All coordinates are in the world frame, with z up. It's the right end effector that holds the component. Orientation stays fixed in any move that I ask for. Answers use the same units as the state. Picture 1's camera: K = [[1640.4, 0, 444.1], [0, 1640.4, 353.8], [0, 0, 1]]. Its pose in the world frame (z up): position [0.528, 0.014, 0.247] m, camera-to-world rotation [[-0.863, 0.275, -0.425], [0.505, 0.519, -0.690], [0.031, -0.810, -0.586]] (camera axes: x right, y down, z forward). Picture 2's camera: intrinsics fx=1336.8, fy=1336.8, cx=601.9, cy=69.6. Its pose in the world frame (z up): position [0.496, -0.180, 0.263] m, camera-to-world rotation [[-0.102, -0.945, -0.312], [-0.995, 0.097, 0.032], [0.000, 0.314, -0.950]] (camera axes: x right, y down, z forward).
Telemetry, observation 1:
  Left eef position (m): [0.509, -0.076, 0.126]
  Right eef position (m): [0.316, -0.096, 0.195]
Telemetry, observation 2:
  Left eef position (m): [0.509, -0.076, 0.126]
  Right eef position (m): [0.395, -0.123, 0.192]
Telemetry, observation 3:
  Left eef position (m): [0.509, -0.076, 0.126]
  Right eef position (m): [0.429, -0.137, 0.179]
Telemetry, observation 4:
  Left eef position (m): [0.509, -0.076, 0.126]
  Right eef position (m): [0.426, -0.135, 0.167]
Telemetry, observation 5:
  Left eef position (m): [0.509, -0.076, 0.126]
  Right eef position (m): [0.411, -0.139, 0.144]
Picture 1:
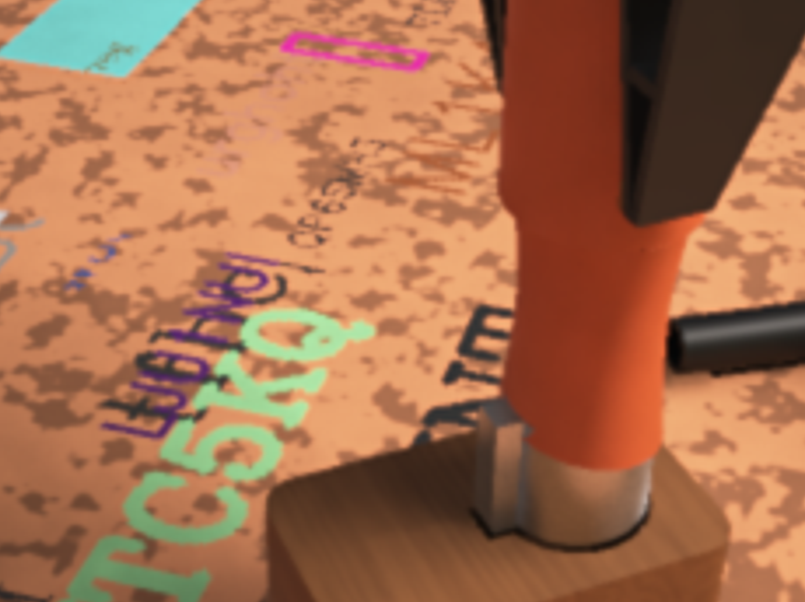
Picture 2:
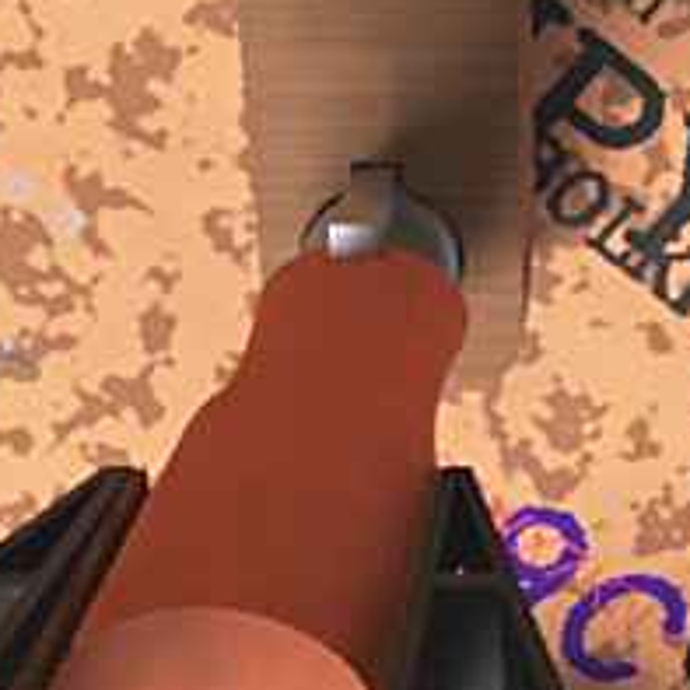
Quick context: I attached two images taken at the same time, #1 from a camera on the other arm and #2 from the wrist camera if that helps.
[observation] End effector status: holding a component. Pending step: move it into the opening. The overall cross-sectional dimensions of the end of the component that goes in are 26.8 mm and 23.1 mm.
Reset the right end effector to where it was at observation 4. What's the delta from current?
[0.015, 0.004, 0.023]

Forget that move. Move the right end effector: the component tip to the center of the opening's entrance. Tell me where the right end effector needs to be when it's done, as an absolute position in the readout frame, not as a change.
[0.411, -0.139, 0.144]
